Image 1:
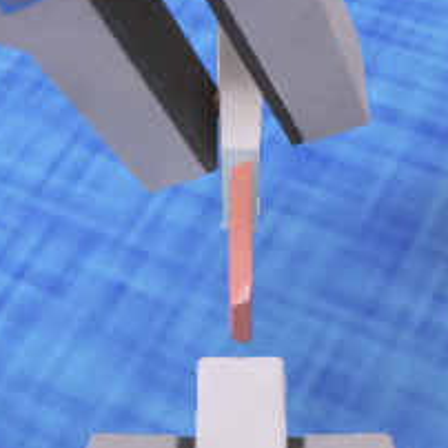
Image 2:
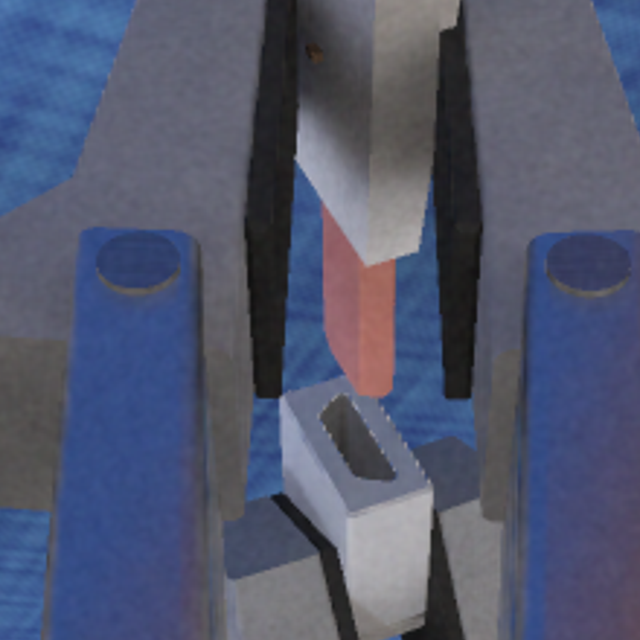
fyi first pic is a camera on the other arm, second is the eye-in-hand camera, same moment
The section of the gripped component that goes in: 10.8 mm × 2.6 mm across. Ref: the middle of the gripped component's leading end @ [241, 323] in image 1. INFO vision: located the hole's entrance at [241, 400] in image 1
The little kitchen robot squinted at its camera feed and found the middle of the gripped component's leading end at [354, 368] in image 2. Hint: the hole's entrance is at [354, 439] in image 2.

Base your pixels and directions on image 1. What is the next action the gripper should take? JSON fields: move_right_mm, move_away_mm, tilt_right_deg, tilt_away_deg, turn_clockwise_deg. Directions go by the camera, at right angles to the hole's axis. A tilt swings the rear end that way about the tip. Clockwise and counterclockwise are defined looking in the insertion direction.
{"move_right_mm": 0.0, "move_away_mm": 0.0, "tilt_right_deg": 0, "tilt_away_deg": 0, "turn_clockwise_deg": 0}

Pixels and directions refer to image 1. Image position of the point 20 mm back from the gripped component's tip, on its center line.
[240, 191]

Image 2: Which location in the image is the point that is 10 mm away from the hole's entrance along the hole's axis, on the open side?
[354, 370]

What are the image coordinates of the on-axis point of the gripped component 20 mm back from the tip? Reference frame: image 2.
[354, 204]

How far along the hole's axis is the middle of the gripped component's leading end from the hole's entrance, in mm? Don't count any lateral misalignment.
10.2 mm

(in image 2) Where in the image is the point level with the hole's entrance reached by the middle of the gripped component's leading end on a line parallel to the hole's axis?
[354, 439]

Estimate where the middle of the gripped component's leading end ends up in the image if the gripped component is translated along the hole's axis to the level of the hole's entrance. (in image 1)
[241, 400]
